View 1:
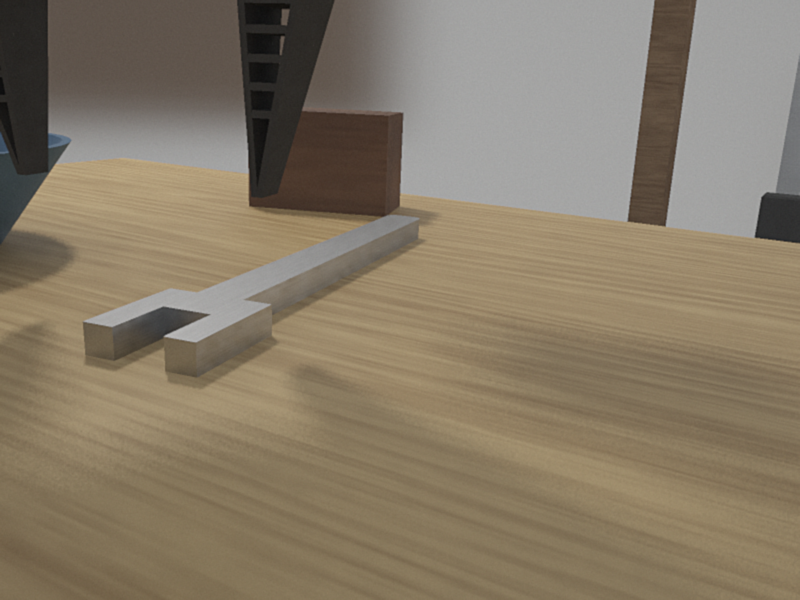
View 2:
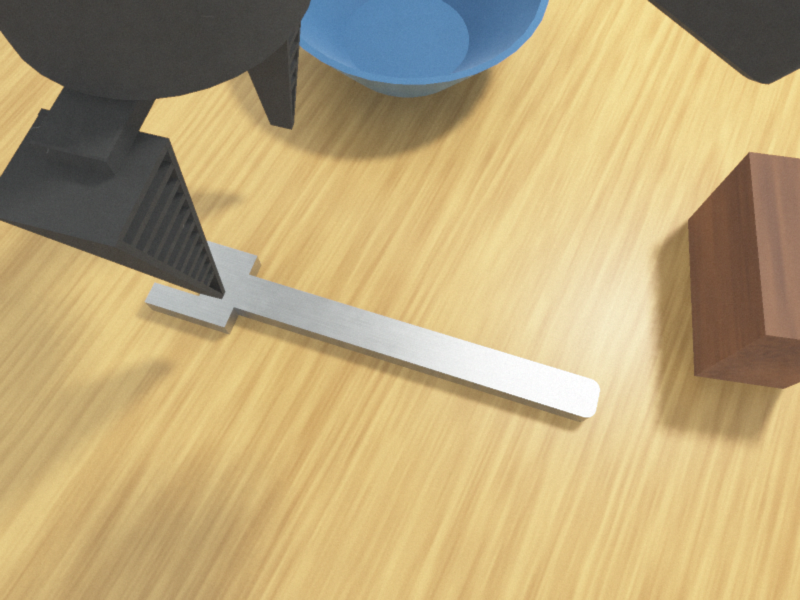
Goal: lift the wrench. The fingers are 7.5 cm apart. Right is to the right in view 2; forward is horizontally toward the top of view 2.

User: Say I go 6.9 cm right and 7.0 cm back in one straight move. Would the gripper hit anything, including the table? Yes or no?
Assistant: No
